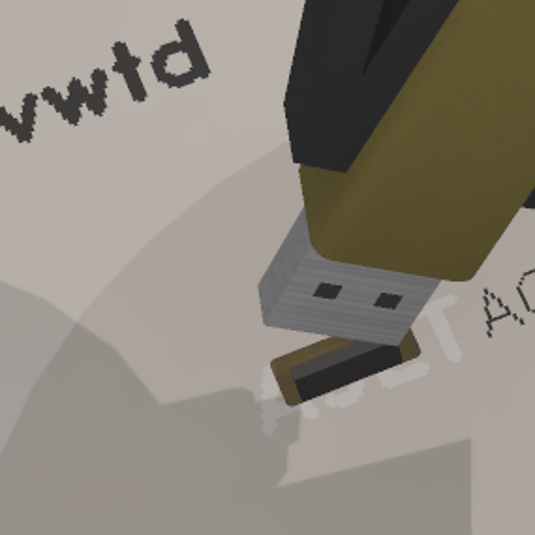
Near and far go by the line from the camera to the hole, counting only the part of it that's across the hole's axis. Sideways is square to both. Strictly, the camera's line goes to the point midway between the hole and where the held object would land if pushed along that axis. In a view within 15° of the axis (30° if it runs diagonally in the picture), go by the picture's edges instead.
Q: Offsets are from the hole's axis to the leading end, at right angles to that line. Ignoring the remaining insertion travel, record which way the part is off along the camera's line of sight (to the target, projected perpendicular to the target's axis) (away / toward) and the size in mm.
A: Toward, 1.8 mm
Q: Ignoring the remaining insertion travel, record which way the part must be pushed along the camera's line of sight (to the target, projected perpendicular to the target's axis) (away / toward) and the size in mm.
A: Away, 1.8 mm
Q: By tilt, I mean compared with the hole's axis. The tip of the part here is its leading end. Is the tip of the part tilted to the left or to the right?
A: The tip is tilted to the left.
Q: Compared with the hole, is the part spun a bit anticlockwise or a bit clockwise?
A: clockwise
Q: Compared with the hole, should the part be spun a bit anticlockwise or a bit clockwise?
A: anticlockwise
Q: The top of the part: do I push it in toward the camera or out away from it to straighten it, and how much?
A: In toward the camera, 4.5 degrees
